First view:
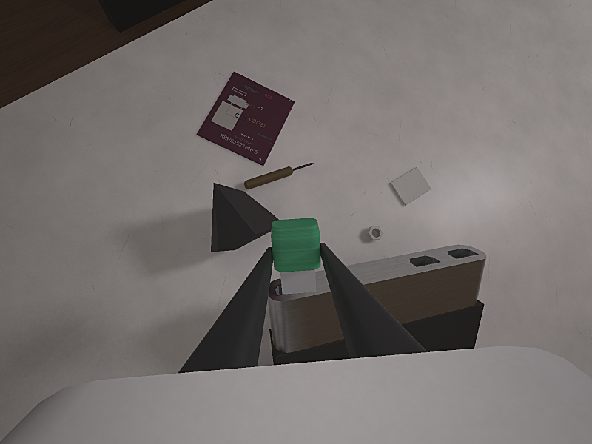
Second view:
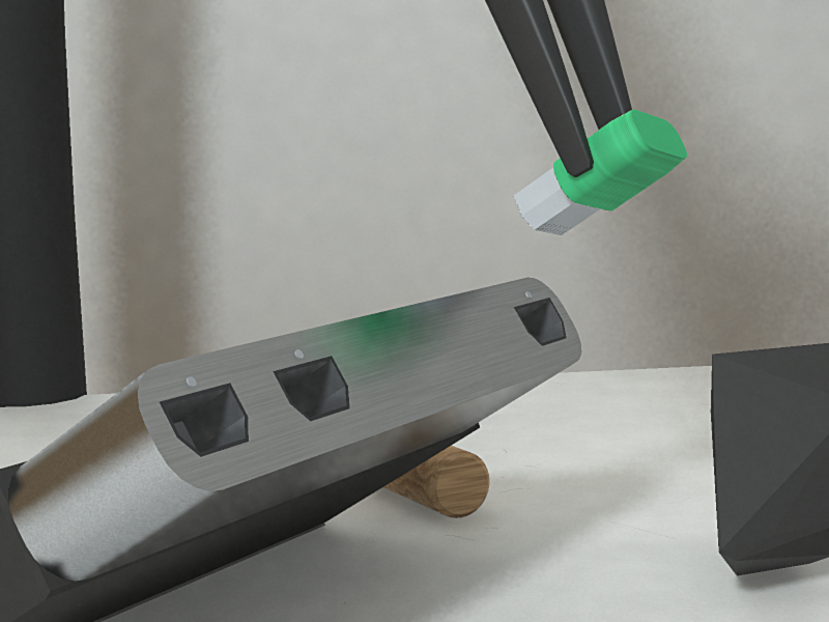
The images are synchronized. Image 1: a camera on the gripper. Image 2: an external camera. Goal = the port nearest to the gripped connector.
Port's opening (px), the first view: [289, 287]
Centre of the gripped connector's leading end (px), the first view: [298, 288]
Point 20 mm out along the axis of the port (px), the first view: [287, 260]
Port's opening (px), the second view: [543, 322]
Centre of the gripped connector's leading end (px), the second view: [539, 216]
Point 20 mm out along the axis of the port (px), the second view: [603, 283]
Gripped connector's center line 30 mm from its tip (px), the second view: [632, 152]
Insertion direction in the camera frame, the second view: [-0.70, 0.48, 0.52]
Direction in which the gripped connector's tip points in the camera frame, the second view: [-0.70, 0.48, 0.52]
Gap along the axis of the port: 14.4 mm
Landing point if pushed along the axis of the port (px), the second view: [498, 245]
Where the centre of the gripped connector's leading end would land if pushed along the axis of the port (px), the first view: [300, 309]
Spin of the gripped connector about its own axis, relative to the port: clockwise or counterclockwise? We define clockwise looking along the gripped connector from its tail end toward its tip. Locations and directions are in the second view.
Clockwise
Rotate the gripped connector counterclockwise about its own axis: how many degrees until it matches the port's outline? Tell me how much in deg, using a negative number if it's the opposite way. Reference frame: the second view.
13.0
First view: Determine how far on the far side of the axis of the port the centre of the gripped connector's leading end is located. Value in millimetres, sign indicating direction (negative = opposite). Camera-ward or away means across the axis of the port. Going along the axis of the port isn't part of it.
-22.3
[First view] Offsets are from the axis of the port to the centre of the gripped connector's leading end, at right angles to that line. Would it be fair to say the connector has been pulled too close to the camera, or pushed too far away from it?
pulled
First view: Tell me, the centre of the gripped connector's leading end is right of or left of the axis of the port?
Right
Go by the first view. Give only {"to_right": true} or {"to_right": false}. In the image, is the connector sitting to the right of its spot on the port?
{"to_right": true}
